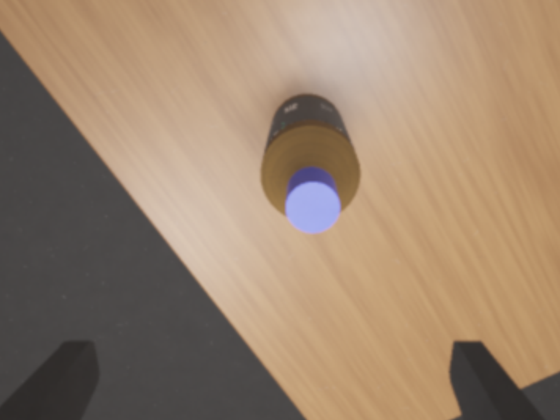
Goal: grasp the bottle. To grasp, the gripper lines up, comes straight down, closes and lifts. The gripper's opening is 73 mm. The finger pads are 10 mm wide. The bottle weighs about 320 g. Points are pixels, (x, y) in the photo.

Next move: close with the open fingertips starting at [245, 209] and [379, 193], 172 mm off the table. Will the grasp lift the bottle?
Yes.
